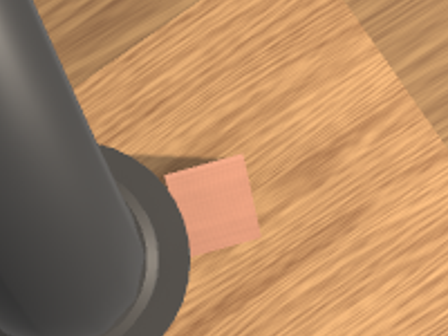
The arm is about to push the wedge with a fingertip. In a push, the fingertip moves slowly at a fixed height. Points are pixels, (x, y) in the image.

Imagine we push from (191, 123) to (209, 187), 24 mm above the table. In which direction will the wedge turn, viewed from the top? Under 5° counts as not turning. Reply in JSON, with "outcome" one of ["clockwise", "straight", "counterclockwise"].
{"outcome": "straight"}
